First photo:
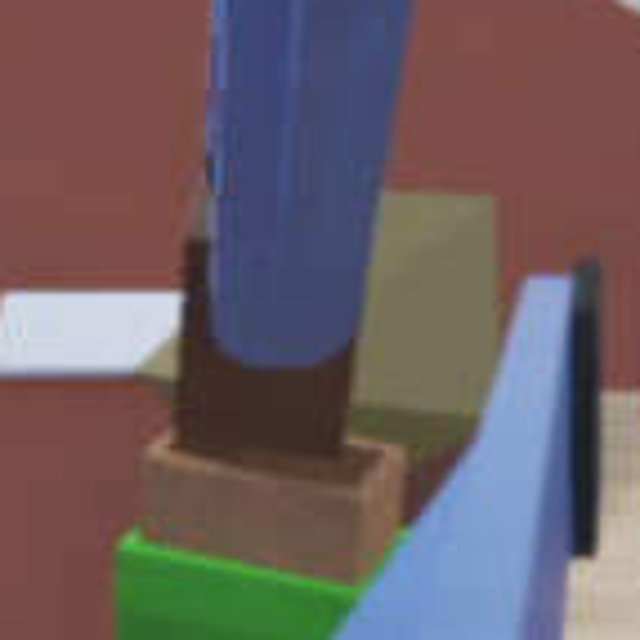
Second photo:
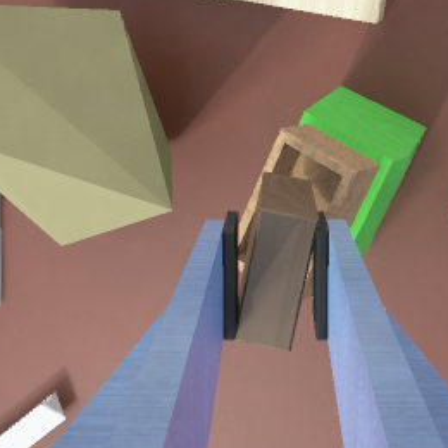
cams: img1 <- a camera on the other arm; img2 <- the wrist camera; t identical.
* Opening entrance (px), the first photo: (275, 450)
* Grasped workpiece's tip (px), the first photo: (261, 424)
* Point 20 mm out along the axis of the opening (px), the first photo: (286, 296)
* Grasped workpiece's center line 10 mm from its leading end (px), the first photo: (267, 371)
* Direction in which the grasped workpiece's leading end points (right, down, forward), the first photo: [-0.17, 0.68, 0.71]
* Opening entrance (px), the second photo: (286, 218)
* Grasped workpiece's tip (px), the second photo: (275, 230)
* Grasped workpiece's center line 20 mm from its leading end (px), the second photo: (275, 256)
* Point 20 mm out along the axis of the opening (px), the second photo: (232, 236)
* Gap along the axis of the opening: 3 mm
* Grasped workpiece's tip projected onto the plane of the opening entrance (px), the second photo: (283, 227)
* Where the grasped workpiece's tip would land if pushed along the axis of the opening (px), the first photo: (260, 448)

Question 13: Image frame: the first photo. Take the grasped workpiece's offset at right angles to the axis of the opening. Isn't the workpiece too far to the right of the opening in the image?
No

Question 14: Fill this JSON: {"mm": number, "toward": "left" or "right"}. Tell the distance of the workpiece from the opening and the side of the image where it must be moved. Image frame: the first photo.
{"mm": 2, "toward": "right"}

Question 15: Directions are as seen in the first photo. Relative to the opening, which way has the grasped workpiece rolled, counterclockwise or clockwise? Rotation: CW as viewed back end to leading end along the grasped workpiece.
Counterclockwise

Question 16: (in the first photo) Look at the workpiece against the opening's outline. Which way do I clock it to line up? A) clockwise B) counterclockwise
A

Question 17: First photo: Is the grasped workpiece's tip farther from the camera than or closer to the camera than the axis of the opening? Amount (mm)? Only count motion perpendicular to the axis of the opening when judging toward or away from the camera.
0 mm

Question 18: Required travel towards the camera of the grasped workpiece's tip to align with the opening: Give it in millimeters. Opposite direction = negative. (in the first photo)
0

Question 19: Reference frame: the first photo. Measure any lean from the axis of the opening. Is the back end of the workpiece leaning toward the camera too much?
Yes

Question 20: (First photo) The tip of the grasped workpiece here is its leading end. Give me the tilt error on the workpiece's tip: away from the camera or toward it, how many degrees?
Away from the camera, 27°

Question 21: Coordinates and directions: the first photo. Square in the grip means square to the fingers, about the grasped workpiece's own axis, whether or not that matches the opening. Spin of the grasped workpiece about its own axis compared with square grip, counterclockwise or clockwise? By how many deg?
12 degrees clockwise

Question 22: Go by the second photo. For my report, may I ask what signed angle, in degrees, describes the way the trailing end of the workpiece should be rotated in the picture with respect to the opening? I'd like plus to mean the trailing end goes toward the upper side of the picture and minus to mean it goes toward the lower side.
+11°

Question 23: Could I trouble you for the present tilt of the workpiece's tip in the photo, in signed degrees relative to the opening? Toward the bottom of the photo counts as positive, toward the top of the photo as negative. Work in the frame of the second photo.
-11°
